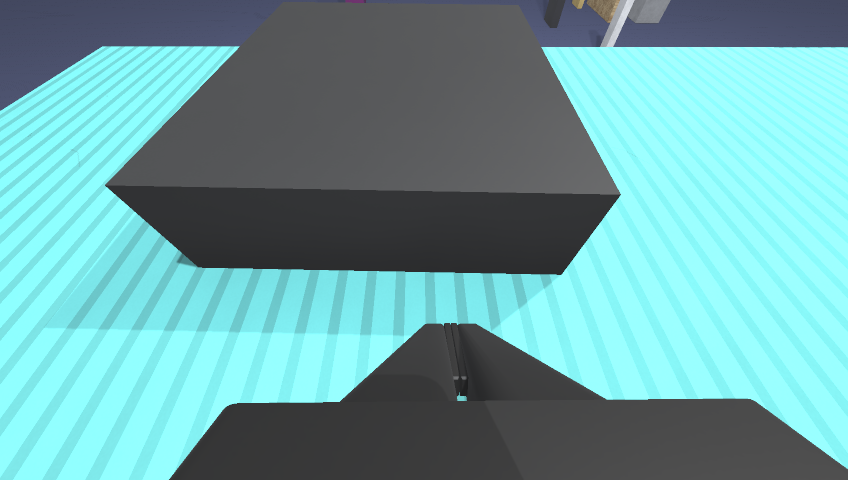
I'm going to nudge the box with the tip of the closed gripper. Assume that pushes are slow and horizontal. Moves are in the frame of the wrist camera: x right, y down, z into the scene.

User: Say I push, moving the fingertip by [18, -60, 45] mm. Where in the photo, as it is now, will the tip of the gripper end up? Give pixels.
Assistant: [478, 183]

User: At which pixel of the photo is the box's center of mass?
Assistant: [392, 108]

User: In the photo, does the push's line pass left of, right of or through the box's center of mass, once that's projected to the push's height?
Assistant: Right of it

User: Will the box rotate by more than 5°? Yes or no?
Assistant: Yes

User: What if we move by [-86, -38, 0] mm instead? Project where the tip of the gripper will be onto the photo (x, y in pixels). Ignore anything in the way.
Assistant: [201, 219]
